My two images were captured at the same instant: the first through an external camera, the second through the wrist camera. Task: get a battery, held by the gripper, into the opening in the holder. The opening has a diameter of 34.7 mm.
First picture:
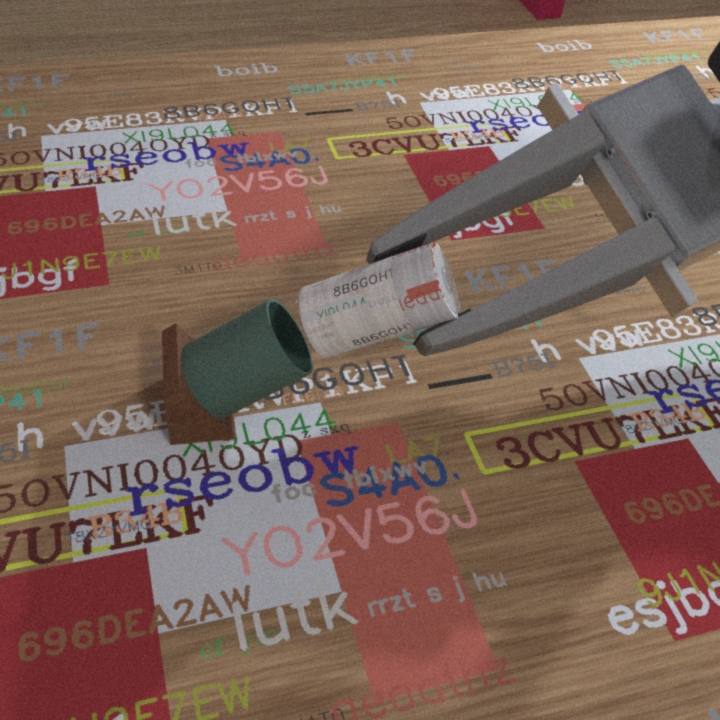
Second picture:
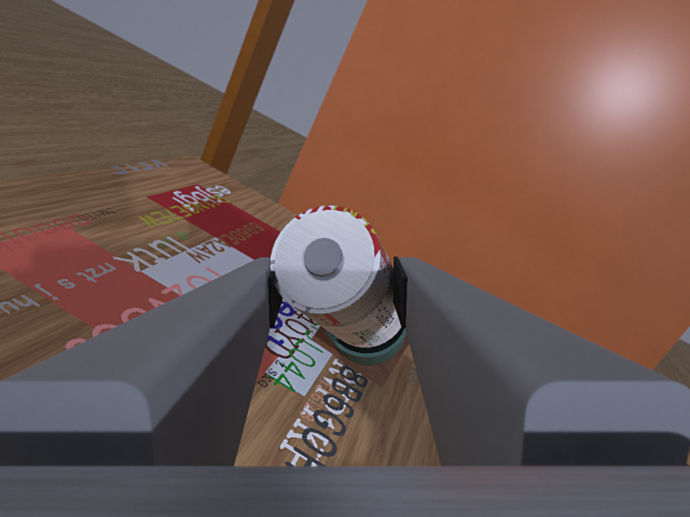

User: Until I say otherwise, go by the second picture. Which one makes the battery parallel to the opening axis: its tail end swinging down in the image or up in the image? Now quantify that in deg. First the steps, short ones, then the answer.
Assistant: Tip at (365, 305)
50 mm back along its center line: (333, 268)
If it were straight, that would be at (361, 274)
The difference has a component of 7.2 px up in the image
At about 3.18 px/mm, that's 7.2 / 3.18 = 2.3 mm
Its tail end leans asin(2.3 / 50) = 3° that way, so its tip points down in the image
Answer: 3° down

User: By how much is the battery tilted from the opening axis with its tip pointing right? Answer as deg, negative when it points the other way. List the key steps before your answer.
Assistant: Tip at (365, 305)
50 mm back along its center line: (333, 268)
If it were straight, that would be at (361, 274)
The difference has a component of 28.3 px left
At about 3.28 px/mm, that's 28.3 / 3.28 = 8.6 mm
Its tail end leans asin(8.6 / 50) = 10° that way, so its tip points right
Answer: 10

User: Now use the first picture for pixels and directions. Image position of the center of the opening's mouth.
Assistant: (290, 336)

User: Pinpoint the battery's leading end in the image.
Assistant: (315, 322)

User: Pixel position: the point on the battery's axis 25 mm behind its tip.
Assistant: (367, 305)

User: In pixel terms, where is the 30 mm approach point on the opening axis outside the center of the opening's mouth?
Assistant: (348, 305)

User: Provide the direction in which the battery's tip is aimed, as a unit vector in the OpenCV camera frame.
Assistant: [-0.91, 0.28, 0.32]

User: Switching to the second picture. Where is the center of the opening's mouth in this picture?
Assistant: (366, 311)

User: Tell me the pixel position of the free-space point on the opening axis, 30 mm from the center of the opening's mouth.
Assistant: (364, 297)

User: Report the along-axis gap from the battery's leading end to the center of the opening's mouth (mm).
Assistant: 13.3

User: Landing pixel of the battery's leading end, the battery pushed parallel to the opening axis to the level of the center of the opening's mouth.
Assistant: (366, 311)

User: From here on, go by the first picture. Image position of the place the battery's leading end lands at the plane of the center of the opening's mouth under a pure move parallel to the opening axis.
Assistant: (290, 336)
